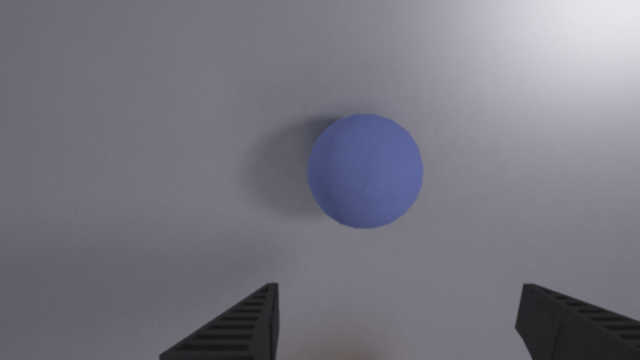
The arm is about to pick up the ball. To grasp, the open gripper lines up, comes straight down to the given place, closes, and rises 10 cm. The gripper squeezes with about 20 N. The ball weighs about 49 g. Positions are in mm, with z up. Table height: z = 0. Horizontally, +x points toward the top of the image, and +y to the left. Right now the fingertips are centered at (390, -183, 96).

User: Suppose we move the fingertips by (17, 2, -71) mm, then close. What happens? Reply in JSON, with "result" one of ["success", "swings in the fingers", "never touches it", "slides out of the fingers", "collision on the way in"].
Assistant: {"result": "success"}

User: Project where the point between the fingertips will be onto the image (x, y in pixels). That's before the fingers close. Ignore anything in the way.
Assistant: (369, 185)

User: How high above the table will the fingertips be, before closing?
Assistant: 25 mm

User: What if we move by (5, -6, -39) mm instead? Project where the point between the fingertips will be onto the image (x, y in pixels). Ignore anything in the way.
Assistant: (395, 238)

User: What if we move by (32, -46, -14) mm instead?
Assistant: (534, 198)

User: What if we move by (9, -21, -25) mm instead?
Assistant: (441, 246)
